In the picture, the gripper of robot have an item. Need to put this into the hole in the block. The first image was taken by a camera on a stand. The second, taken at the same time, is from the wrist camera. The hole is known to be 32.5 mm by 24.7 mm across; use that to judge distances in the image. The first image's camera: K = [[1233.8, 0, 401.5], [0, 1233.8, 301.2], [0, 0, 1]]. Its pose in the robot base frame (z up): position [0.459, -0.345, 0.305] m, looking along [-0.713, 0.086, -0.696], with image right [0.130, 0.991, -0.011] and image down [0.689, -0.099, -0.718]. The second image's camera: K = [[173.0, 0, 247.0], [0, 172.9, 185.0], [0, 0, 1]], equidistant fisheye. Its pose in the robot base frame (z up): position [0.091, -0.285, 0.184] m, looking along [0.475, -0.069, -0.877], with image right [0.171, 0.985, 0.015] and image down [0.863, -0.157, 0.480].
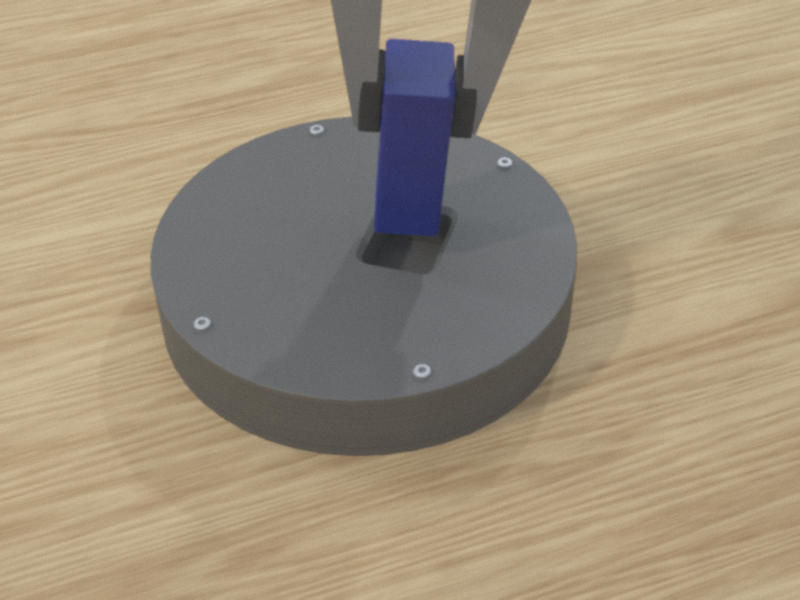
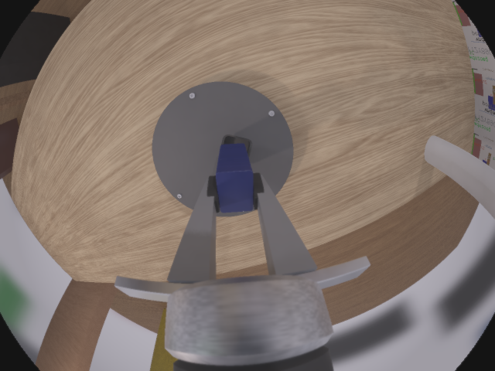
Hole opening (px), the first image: (407, 234)
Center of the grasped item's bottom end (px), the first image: (406, 205)
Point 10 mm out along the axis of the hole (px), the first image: (407, 212)
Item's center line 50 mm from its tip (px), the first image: (418, 82)
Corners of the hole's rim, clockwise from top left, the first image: (387, 199), (454, 211), (429, 272), (358, 258)
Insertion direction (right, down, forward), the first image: [0.01, 0.72, 0.70]
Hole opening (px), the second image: (234, 154)
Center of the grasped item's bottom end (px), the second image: (233, 159)
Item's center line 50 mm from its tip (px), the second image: (235, 188)
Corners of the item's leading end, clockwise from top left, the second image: (220, 144), (244, 143), (245, 173), (222, 174)
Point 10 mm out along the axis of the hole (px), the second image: (233, 158)
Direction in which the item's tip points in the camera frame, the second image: [-0.10, -0.50, 0.86]
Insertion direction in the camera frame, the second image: [-0.02, -0.48, 0.88]
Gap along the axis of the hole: 13.0 mm
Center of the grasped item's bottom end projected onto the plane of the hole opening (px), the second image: (234, 154)
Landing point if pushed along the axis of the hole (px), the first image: (407, 234)
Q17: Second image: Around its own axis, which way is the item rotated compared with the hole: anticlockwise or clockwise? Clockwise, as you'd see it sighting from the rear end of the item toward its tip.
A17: Anticlockwise
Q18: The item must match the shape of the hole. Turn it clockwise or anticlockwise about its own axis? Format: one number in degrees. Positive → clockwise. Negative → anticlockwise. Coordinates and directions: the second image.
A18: +16.0
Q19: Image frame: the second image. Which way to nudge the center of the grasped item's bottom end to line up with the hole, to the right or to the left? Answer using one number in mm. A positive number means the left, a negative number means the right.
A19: -0.2
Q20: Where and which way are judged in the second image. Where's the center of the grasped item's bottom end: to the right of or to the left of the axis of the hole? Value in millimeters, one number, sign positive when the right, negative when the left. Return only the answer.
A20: -0.2
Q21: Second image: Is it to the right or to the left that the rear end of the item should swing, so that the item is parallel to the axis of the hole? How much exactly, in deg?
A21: Left, 4.8°
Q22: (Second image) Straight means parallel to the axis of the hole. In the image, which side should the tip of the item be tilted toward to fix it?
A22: Right
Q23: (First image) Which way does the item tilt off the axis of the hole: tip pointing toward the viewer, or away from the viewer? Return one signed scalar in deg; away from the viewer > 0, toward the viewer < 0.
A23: +1.6
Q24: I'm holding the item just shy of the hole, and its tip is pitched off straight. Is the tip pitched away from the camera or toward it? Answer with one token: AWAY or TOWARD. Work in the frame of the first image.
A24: AWAY
